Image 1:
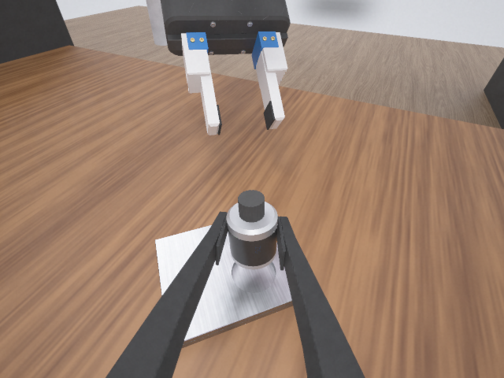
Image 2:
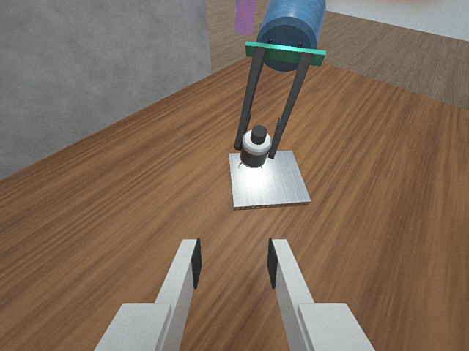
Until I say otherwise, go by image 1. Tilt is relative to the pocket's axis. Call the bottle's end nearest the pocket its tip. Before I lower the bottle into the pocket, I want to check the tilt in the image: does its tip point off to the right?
Yes
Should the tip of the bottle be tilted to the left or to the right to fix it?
The tip should be tilted to the left.
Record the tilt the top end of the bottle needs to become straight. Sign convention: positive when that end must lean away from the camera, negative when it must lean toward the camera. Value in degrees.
-5°
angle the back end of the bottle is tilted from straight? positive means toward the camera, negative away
-5°
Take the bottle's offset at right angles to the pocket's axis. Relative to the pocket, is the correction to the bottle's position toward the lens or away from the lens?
Toward the lens
